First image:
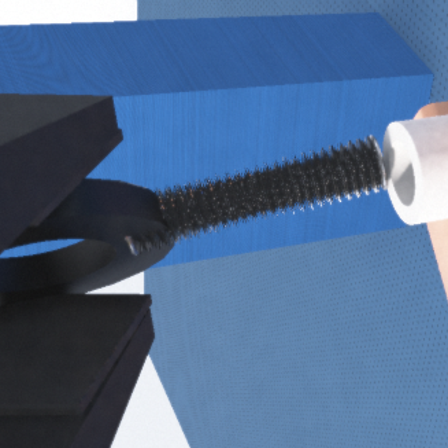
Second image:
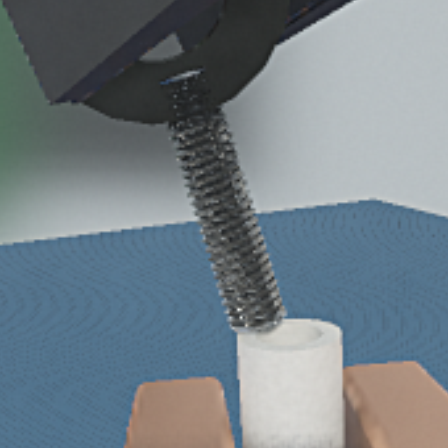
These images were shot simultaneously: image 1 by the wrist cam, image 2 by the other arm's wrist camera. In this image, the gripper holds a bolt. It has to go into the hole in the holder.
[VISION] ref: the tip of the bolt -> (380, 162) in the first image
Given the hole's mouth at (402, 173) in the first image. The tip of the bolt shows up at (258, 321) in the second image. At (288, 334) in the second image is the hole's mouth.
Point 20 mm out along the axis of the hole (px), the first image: (199, 206)
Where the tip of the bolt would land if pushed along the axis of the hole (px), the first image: (387, 161)
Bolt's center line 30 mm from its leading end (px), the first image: (78, 238)

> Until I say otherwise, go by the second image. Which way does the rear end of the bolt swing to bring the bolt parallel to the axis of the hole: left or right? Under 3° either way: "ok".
Right

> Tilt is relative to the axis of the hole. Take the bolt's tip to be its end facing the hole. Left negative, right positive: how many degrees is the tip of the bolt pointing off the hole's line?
14°
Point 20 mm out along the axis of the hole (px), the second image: (280, 130)
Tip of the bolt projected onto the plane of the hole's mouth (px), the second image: (259, 328)
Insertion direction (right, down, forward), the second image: [0.06, 0.95, 0.32]

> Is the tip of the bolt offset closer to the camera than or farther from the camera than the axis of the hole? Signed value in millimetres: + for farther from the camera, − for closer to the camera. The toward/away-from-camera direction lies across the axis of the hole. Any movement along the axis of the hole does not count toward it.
2.3

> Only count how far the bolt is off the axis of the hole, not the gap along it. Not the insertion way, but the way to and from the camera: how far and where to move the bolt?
2.3 mm closer to the camera

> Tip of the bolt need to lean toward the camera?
Yes

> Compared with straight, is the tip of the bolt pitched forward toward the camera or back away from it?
The tip is pitched back away from the camera.
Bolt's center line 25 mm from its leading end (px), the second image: (183, 78)
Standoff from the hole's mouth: 0.8 mm
